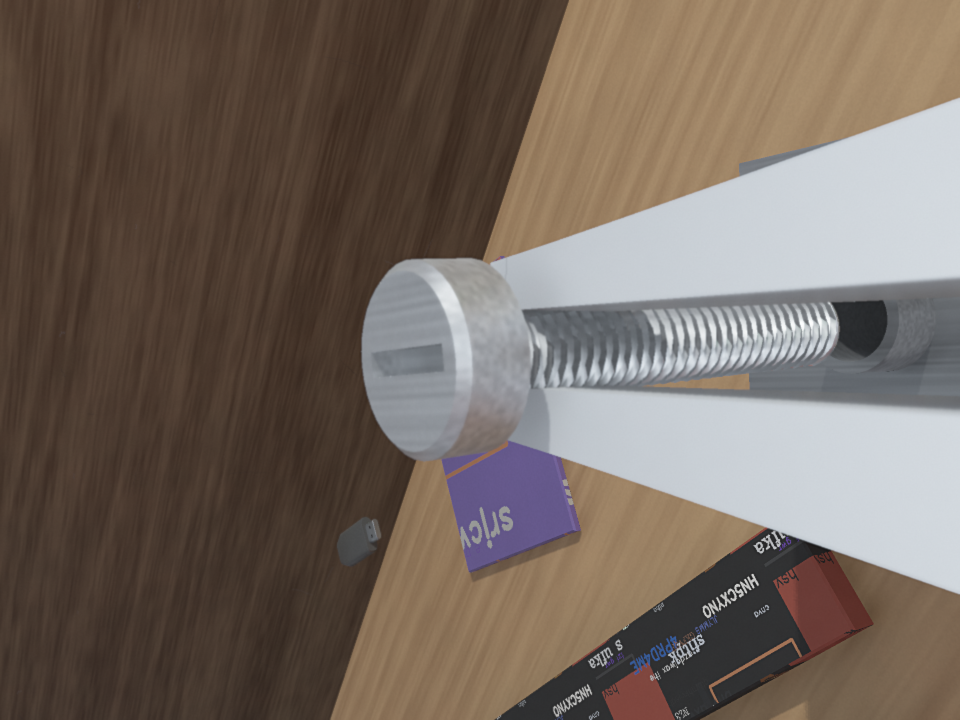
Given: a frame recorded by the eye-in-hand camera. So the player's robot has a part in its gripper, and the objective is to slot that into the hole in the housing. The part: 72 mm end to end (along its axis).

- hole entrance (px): x=848, y=319
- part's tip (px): x=808, y=327
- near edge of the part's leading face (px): x=840, y=327
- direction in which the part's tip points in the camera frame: [0.82, -0.07, 0.57]
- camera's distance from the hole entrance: 16.5 cm
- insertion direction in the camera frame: [0.81, -0.03, 0.59]
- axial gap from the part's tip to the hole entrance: 7 mm
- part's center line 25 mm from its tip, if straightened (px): x=698, y=330
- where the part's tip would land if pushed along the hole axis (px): x=836, y=327
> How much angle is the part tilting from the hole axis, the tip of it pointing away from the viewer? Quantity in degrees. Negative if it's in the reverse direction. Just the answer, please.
-1
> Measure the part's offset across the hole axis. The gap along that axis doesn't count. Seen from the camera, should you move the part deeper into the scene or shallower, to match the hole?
Shallower
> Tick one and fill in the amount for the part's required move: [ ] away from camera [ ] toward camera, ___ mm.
Toward camera, 2 mm
